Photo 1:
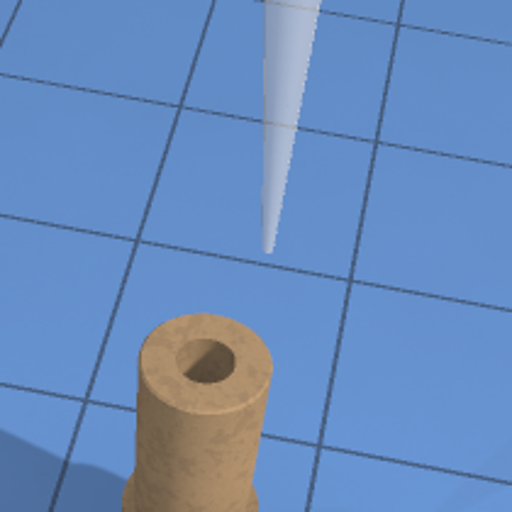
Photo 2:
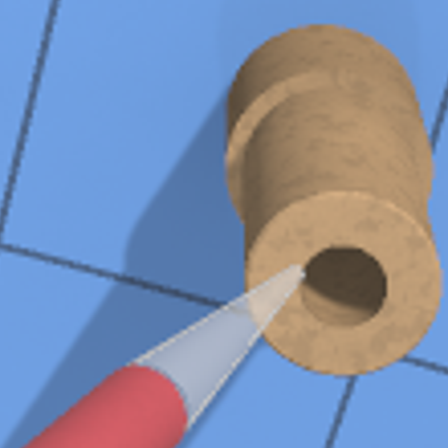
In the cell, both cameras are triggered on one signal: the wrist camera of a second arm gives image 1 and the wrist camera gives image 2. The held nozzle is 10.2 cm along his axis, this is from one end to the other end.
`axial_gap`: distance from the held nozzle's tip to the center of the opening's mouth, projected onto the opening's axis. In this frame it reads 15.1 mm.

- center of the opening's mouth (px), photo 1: [205, 360]
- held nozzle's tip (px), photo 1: [267, 251]
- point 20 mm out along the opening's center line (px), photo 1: [217, 248]
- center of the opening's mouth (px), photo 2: [343, 287]
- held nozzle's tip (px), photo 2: [297, 272]
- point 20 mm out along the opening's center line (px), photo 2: [352, 373]
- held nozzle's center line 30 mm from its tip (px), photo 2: [162, 393]
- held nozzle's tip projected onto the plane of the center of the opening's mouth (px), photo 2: [293, 212]
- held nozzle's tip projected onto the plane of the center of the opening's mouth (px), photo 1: [254, 334]
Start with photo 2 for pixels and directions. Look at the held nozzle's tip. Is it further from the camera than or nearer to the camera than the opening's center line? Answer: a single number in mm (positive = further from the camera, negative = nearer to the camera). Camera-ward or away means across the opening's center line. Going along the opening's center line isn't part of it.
-8.4
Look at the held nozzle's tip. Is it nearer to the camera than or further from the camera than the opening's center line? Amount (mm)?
nearer, 8.4 mm
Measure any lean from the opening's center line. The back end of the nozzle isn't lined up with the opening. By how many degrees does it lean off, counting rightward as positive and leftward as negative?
-22.5°
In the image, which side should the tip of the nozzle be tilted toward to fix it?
Left
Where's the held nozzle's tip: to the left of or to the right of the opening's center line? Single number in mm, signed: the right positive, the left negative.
-4.4
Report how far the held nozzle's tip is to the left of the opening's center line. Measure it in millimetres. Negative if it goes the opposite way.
4.4
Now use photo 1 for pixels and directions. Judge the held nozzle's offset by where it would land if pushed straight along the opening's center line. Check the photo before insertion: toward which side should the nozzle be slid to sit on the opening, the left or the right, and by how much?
The left, 6.7 mm
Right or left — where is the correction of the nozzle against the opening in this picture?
Left
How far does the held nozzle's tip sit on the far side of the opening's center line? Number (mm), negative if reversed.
6.6
